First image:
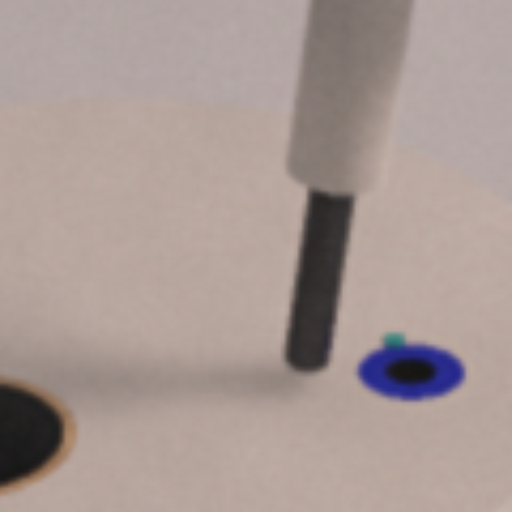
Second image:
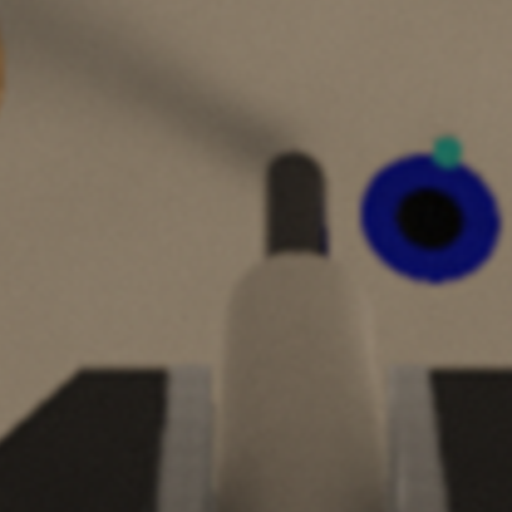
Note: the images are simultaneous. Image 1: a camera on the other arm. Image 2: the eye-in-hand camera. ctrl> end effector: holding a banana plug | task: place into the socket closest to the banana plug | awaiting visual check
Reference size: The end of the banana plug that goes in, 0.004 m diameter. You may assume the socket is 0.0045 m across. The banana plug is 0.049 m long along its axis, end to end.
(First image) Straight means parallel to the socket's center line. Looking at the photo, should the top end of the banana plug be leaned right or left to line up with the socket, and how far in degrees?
Left, 8°
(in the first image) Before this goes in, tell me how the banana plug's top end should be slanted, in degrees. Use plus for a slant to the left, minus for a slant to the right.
+8°
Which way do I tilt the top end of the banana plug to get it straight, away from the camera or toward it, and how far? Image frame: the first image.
Toward the camera, 4 degrees
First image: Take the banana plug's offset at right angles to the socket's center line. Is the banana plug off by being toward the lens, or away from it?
Toward the lens, 1 mm.
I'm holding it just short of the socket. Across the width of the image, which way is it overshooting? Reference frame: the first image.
To the left.
